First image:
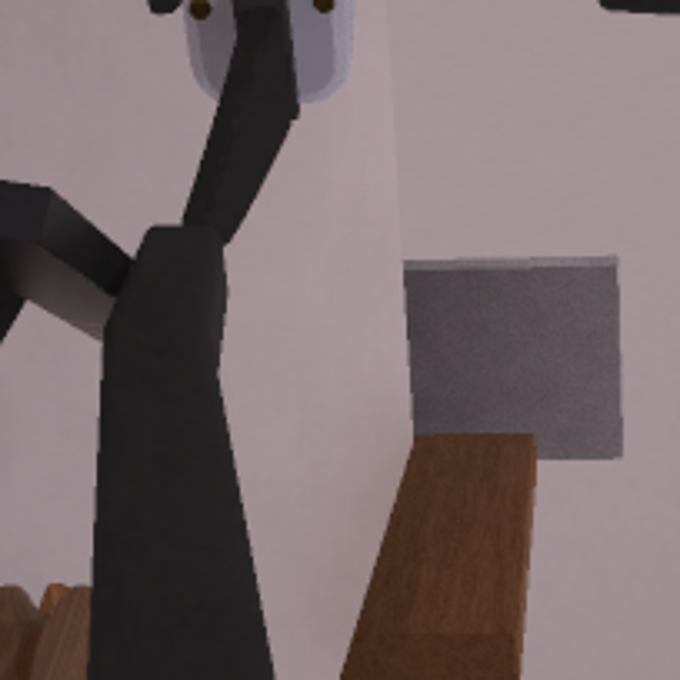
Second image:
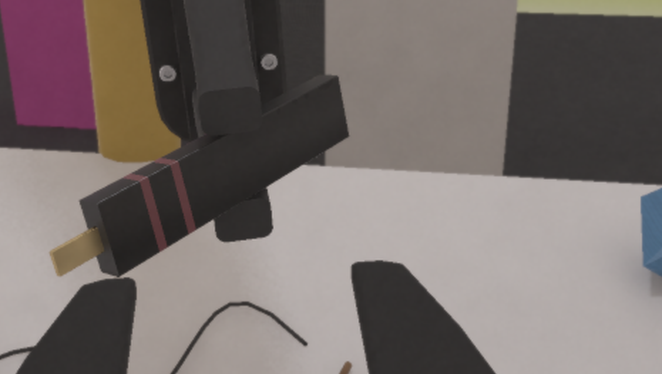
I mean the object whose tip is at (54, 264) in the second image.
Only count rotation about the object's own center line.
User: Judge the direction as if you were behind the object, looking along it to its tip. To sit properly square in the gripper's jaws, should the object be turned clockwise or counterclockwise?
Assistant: Counterclockwise
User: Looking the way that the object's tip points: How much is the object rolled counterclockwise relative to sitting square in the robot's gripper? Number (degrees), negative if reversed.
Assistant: -9
